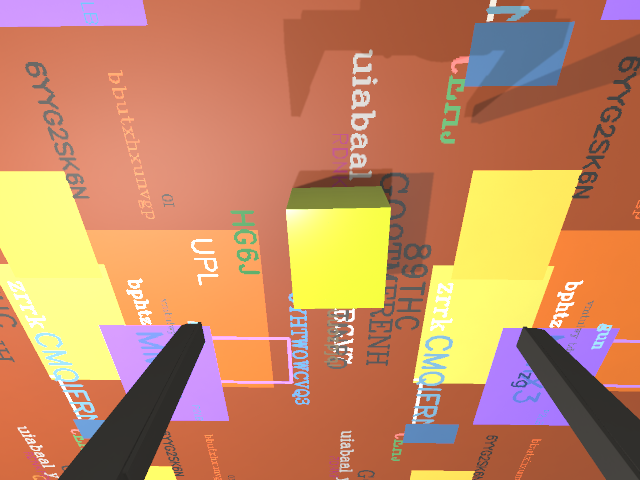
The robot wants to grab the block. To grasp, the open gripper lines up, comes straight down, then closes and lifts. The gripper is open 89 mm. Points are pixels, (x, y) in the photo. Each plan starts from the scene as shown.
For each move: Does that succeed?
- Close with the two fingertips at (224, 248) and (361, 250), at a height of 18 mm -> No.
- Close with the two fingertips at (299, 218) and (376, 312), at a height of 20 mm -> No.
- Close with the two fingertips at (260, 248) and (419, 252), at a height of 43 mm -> No.
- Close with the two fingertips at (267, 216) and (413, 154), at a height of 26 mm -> No.
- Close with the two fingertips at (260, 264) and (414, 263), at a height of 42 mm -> No.
